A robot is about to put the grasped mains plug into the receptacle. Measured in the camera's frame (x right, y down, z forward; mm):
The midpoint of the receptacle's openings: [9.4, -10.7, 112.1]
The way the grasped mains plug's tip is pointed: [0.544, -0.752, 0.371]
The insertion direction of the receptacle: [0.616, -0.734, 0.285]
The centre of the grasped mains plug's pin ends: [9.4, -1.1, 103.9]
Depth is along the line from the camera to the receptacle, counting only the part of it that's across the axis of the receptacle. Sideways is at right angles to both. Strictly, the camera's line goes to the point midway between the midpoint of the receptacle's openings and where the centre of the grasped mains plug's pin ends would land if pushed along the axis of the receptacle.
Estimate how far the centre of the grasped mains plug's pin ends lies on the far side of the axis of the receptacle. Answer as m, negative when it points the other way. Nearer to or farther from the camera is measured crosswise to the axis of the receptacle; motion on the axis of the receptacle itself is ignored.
-0.0056
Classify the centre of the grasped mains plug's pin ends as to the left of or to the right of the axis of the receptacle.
right
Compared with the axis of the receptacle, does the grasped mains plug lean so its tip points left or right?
left
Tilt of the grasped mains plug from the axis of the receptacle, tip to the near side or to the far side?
far side
